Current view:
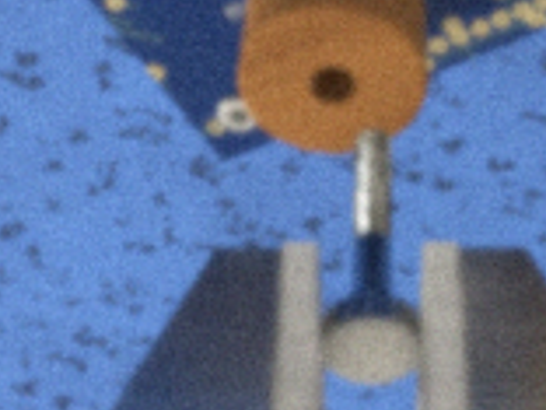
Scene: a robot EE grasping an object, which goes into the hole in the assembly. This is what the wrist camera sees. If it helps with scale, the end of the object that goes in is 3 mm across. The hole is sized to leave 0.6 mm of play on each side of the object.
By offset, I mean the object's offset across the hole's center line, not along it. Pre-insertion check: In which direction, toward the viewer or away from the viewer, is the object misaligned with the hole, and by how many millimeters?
Away from the viewer, 1.0 mm
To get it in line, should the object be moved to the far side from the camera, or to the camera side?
To the camera side, 1.0 mm.
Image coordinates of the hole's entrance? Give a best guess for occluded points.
(333, 85)
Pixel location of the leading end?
(373, 142)
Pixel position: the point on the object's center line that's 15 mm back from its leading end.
(372, 274)
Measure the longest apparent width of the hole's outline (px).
48
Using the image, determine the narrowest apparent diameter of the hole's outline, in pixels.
38
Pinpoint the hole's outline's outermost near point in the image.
(333, 66)
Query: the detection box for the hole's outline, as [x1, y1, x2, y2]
[309, 66, 357, 103]
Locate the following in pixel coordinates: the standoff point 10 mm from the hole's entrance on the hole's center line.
(330, 163)
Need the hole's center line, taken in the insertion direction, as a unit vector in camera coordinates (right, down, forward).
[0.00, -0.71, 0.70]
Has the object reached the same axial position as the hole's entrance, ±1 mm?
no
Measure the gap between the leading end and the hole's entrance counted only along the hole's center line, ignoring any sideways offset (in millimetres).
6.1
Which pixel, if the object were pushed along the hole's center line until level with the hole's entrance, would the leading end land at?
(373, 95)
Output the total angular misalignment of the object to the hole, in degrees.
1.1
